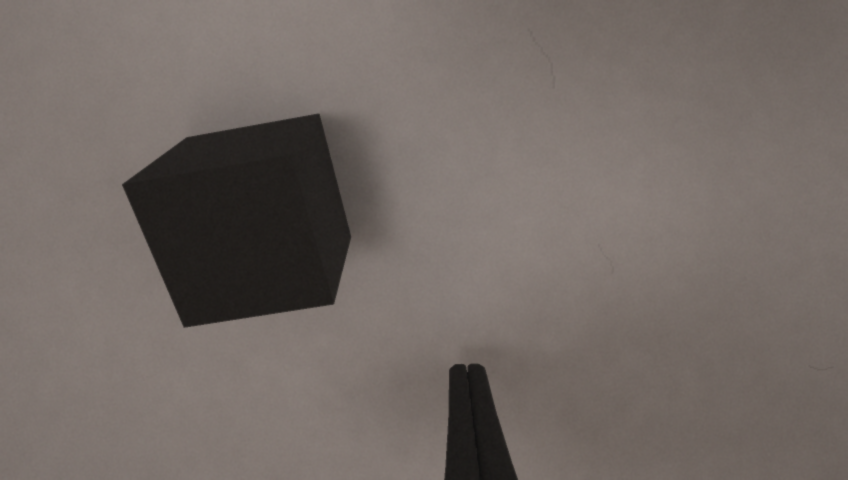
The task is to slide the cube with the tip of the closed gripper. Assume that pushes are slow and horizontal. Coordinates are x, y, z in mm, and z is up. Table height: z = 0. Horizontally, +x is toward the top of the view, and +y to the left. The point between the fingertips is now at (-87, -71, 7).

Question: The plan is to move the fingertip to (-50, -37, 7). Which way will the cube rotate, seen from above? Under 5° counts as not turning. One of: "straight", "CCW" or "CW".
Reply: CCW

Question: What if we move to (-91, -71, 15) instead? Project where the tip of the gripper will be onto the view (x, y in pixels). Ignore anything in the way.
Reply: (468, 408)

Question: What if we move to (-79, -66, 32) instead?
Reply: (451, 425)

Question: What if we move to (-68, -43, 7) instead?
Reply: (330, 297)
